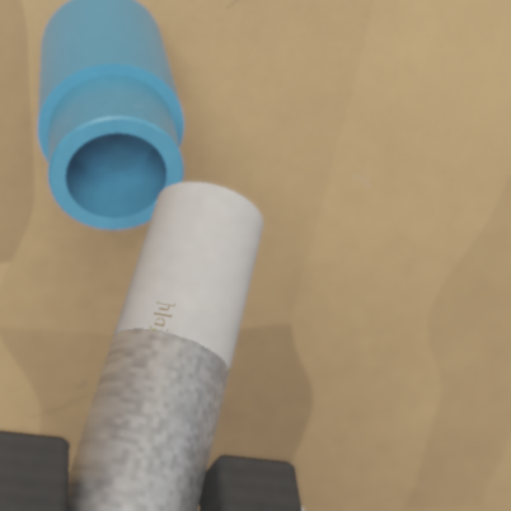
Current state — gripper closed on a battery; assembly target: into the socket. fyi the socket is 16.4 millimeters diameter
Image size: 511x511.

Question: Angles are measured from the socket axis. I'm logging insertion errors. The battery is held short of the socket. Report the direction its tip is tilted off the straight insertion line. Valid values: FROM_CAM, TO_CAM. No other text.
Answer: TO_CAM
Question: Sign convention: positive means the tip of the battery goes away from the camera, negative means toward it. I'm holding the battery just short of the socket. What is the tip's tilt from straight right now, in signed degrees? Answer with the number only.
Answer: -20.1
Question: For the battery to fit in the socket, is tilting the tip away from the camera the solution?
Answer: Yes
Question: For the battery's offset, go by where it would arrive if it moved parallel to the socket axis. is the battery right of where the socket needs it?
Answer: yes
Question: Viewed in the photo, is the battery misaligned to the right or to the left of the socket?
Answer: Right
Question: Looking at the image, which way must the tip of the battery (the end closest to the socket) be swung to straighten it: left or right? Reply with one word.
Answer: left
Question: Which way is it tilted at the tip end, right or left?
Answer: right
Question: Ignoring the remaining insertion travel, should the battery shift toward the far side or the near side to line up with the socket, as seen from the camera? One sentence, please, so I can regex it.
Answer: It should shift toward the far side.
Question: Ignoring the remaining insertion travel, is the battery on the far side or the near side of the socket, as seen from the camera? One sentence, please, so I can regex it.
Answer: It is on the near side.
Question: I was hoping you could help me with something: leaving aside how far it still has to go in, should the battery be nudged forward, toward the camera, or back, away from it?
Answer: back
